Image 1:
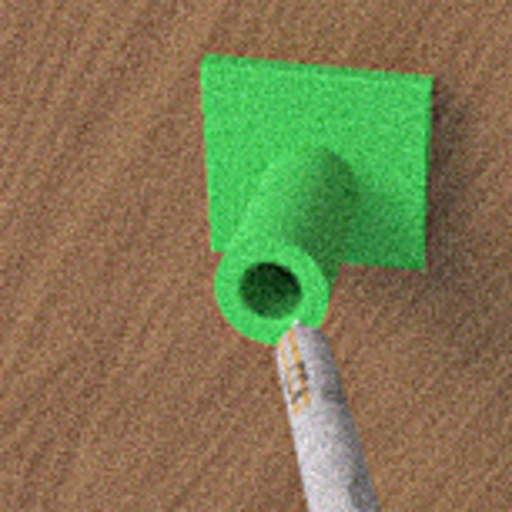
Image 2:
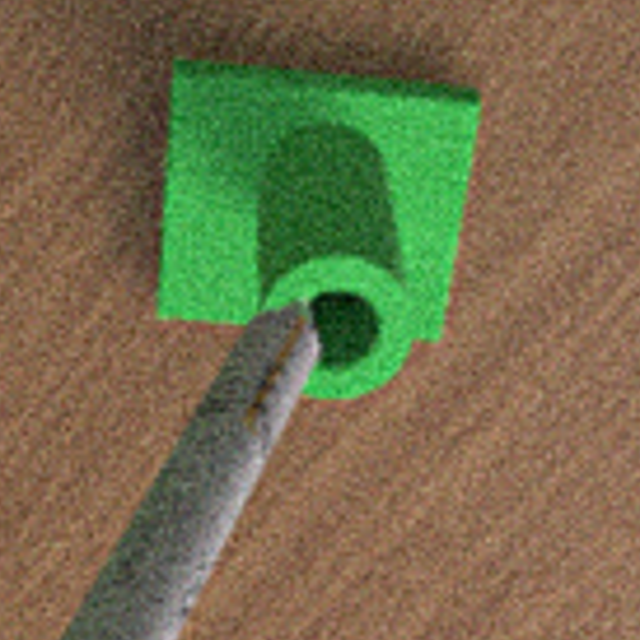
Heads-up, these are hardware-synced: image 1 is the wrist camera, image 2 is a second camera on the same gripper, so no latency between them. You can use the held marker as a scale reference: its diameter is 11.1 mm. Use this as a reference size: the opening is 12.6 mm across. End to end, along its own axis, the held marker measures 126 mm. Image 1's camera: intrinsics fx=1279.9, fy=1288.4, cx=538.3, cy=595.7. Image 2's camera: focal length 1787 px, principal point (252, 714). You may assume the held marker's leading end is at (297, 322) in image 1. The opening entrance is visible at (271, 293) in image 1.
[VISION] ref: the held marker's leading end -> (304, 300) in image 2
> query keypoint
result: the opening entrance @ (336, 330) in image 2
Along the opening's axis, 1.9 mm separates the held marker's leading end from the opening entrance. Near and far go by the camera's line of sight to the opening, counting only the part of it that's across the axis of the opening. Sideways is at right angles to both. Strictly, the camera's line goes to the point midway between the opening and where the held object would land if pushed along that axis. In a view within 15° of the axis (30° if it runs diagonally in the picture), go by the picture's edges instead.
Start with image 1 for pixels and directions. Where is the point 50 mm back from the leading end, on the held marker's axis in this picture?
(326, 438)

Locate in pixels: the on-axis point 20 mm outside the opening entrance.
(254, 336)

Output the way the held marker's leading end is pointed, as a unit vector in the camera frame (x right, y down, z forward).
[-0.25, -0.57, 0.78]

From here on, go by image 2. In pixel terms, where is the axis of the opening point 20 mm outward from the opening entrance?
(341, 391)

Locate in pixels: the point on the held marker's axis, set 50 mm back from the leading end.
(212, 468)

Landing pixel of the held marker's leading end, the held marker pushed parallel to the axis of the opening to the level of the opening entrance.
(304, 294)

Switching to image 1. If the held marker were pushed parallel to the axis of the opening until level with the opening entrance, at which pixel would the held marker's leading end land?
(298, 318)

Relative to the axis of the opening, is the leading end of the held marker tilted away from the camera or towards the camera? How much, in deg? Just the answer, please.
Away, 7°

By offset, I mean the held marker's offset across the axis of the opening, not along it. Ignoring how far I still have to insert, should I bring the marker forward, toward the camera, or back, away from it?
I should bring it forward.

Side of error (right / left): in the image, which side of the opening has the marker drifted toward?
Right

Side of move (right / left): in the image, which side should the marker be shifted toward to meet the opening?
Left

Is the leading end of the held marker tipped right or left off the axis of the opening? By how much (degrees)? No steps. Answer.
Left, 13°
